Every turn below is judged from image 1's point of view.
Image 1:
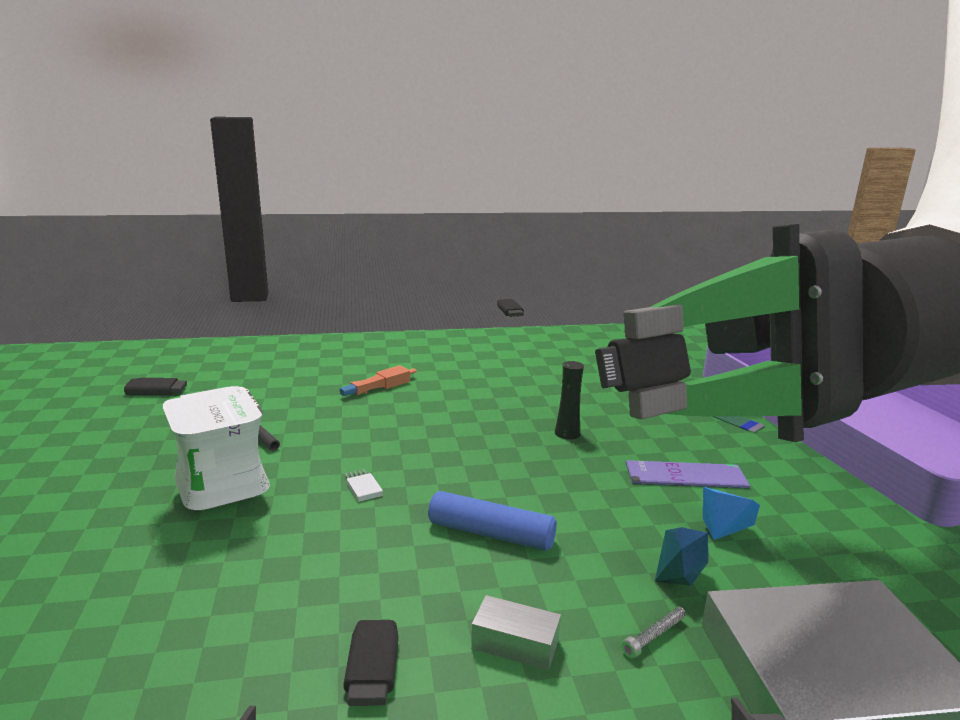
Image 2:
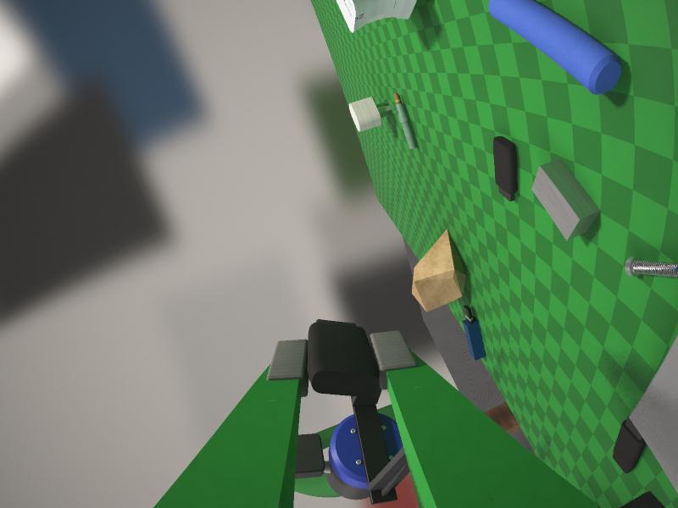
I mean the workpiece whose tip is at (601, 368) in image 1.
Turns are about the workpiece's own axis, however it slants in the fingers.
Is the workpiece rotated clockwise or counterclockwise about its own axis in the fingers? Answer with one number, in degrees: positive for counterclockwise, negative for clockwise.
13
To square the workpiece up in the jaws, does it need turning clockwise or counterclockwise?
Clockwise
